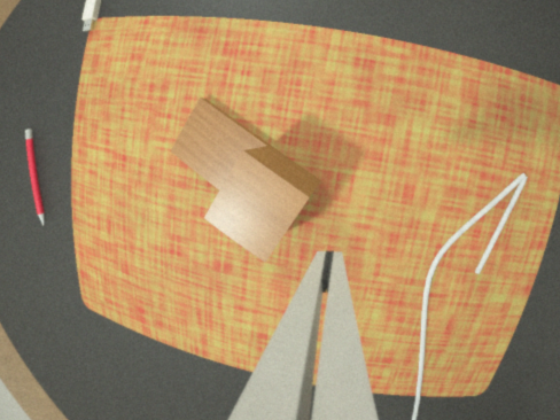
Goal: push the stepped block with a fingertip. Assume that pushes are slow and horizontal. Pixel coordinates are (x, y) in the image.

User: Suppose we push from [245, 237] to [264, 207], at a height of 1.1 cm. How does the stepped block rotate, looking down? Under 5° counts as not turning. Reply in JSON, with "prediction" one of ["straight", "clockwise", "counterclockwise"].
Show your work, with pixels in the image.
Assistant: In the image, it goes mostly up.
The center of mass is at [256, 187]. Projected to the push's height, it's at [262, 184].
The push's line passes right of the center of mass.
Pushing up, right of the center of mass, turns it counterclockwise.
Answer: {"prediction": "counterclockwise"}
